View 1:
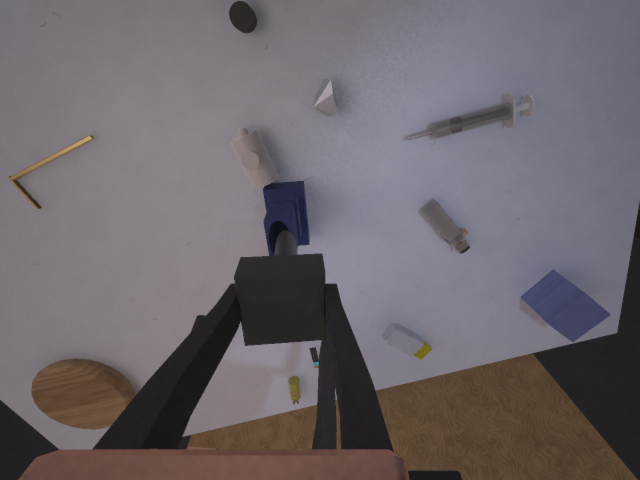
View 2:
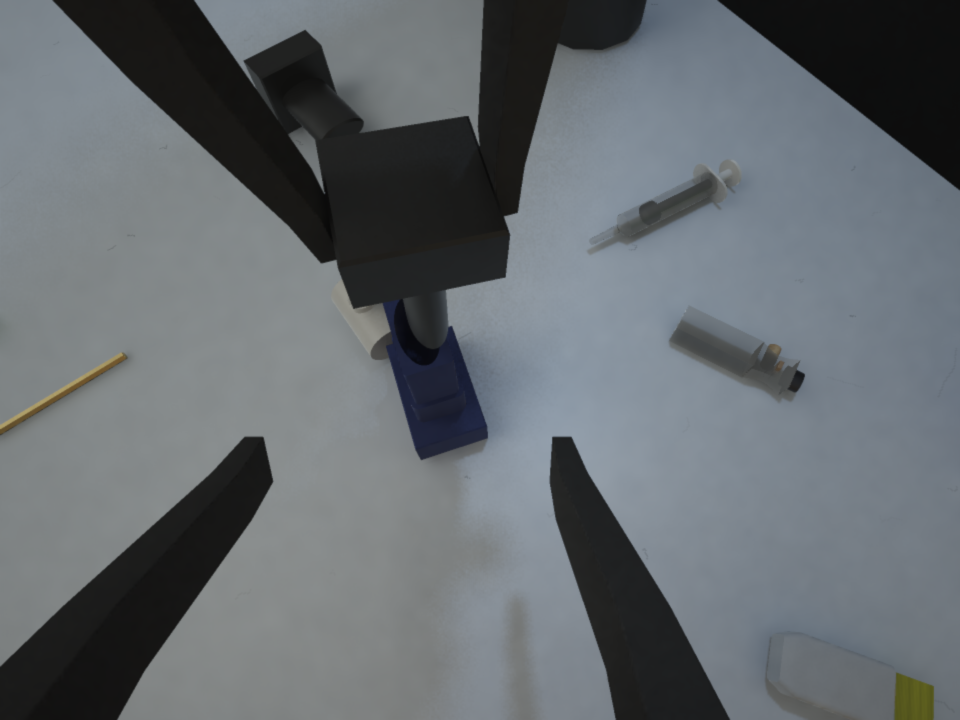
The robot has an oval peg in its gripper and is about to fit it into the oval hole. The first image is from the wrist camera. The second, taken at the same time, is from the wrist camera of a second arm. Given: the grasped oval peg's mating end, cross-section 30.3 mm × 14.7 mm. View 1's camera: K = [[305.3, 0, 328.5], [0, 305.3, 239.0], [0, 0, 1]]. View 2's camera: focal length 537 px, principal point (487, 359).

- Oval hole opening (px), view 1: (280, 241)
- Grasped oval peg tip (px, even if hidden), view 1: (286, 249)
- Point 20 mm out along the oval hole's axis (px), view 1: (277, 254)
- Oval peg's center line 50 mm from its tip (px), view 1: (284, 292)
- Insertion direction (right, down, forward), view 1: [-0.05, -0.44, 0.90]
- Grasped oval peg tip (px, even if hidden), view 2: (426, 314)
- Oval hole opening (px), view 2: (416, 329)
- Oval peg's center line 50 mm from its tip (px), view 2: (414, 225)
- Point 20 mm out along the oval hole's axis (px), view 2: (408, 303)
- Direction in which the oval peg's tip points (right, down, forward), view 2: [-0.03, 0.43, 0.90]
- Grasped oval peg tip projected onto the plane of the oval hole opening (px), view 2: (430, 328)
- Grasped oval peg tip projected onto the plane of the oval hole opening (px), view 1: (287, 242)
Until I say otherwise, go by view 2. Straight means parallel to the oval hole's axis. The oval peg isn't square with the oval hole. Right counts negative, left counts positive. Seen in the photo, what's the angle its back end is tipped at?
-3°
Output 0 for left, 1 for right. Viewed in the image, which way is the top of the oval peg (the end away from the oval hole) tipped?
1
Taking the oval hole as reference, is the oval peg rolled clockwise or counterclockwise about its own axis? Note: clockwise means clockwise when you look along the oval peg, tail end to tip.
Clockwise
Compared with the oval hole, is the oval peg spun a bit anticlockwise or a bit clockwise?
clockwise
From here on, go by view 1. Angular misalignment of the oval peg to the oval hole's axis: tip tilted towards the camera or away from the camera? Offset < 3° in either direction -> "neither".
neither
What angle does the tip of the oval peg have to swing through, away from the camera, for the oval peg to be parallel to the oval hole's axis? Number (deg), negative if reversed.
-1
